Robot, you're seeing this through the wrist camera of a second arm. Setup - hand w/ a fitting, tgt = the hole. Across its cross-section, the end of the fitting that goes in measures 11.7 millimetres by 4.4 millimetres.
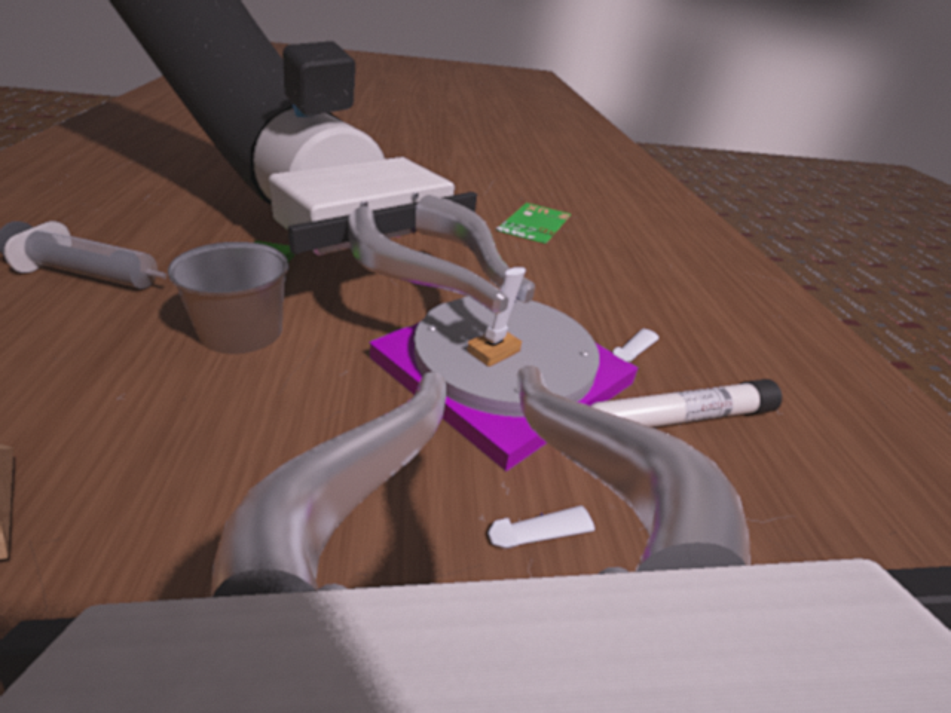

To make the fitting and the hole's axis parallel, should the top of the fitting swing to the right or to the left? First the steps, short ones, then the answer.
Tip at (495, 341)
30 mm back along its center line: (509, 292)
If it were straight, that would be at (502, 289)
The difference has a component of 6.9 px to the right
At about 2.13 px/mm, that's 6.9 / 2.13 = 3.2 mm
Its top leans asin(3.2 / 30) = 6° that way, so its tip points to the left
Final answer: left
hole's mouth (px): (495, 341)
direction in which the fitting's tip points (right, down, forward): [-0.20, 0.75, 0.63]
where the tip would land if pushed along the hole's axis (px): (495, 342)
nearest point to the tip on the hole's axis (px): (495, 341)
